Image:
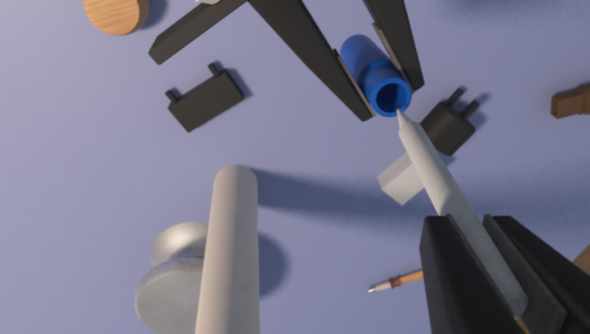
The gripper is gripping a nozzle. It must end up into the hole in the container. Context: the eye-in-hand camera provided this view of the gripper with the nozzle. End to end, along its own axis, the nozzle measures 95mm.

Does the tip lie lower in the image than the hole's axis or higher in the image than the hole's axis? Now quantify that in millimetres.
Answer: Lower, 3 mm
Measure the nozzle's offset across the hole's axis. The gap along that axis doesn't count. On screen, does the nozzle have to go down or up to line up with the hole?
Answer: Up
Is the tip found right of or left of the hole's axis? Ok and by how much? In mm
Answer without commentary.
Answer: Right, 2 mm
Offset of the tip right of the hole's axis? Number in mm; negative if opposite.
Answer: 2
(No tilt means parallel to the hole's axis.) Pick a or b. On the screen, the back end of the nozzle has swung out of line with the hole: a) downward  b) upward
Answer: a
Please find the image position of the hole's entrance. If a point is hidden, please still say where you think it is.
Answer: [391, 98]
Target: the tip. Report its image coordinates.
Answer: [398, 110]
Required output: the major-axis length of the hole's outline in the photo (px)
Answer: 32 px
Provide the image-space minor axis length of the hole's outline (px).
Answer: 28 px
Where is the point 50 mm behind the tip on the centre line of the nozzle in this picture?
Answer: [438, 182]
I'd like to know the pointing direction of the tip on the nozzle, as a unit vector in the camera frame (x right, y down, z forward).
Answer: [-0.02, -0.52, 0.85]
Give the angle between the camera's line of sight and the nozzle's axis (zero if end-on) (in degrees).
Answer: 28 degrees
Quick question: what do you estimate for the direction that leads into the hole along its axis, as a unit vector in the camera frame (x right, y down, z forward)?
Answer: [-0.02, -0.44, 0.90]
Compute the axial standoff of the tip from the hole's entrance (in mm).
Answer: 5 mm
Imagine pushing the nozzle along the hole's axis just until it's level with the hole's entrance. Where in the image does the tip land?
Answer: [395, 106]
